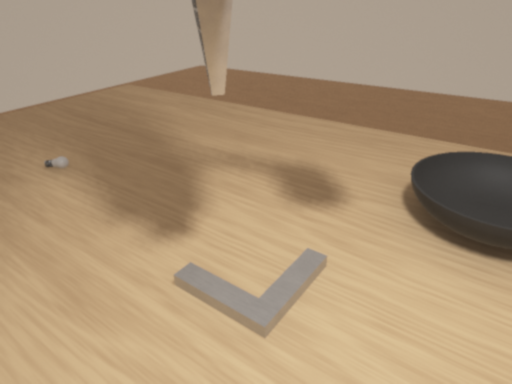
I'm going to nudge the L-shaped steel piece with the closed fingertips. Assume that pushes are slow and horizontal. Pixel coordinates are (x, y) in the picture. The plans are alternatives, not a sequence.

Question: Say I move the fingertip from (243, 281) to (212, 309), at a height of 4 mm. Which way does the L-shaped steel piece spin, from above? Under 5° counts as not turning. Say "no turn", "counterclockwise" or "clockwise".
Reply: counterclockwise

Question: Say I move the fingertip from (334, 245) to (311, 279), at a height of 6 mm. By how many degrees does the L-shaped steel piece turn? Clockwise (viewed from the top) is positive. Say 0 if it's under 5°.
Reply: 13

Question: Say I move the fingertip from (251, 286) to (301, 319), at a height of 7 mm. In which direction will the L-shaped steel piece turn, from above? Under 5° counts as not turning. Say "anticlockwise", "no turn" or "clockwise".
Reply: no turn

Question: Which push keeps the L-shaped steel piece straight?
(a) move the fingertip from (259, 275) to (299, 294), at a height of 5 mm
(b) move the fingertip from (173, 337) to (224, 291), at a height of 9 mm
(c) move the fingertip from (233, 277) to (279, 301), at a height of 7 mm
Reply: (c)

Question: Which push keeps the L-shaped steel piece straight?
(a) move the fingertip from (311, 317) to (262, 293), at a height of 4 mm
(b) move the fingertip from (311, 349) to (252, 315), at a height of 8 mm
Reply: (a)

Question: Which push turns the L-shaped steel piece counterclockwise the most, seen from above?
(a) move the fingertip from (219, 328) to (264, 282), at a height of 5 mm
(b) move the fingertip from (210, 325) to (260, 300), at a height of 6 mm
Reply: (b)

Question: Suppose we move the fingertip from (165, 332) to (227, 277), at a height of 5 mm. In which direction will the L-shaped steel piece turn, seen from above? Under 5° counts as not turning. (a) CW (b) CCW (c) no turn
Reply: a

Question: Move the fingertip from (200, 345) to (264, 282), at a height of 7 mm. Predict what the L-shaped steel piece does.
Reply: It slides along with almost no turn.

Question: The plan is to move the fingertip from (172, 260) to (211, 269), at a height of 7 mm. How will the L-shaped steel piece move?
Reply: It slides along with almost no turn.

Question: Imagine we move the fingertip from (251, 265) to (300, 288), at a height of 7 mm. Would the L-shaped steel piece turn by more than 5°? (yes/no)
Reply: yes
